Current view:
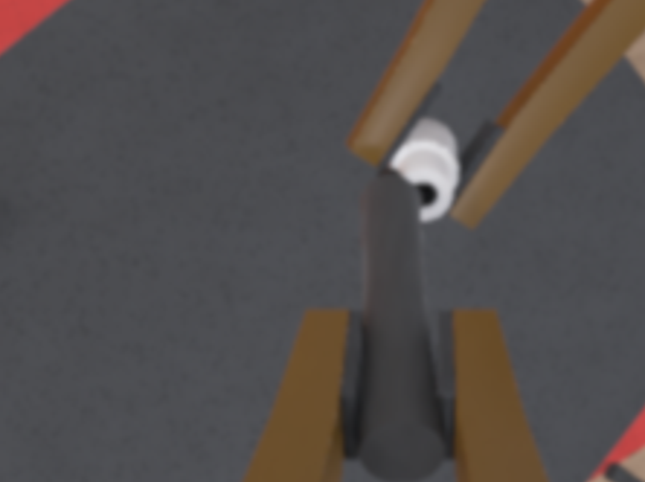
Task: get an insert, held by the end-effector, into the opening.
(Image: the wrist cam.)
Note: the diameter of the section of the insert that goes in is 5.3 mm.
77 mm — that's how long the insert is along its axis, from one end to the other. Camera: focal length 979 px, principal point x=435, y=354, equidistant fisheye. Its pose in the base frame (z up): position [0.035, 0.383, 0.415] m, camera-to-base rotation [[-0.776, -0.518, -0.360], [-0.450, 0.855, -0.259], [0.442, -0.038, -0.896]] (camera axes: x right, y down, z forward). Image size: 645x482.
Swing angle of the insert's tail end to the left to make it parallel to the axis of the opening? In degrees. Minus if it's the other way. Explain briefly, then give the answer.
Tip at x=389, y=178
50 mm back along its center line: x=396, y=331
If it were straight, that would be at x=379, y=313
The difference has a component of 16.8 px to the right
At about 6.65 px/mm, that's 16.8 / 6.65 = 2.5 mm
Its tail end leans asin(2.5 / 50) = 3° that way, so its tip points to the left
So: 3
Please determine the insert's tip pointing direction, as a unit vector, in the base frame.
[0.08, -0.70, -0.71]
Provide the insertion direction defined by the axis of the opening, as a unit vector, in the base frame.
[0.00, -0.69, -0.73]
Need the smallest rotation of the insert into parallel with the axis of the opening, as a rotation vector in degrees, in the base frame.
[1, 3, -3]
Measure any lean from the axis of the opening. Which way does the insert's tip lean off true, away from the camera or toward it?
Toward
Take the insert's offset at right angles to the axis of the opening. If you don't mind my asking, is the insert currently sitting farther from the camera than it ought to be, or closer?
closer
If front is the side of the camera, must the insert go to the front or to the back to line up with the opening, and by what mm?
To the back, 3.4 mm.
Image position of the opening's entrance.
x=423, y=194
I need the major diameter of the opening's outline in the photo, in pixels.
30
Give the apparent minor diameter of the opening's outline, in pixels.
27
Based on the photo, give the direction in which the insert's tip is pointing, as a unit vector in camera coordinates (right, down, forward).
[-0.06, -0.61, 0.79]
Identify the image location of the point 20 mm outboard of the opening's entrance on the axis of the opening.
x=423, y=241
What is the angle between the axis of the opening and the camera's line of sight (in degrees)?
25
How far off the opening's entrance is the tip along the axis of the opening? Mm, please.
0.4 mm
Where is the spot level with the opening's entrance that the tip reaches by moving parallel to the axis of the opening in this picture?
x=389, y=177
